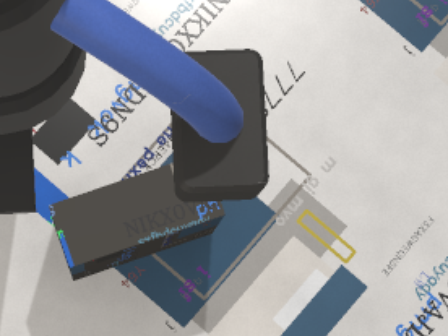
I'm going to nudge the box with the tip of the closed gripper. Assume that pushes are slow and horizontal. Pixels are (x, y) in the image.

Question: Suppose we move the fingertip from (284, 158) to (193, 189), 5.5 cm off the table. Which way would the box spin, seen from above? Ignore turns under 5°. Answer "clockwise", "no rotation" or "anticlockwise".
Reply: no rotation
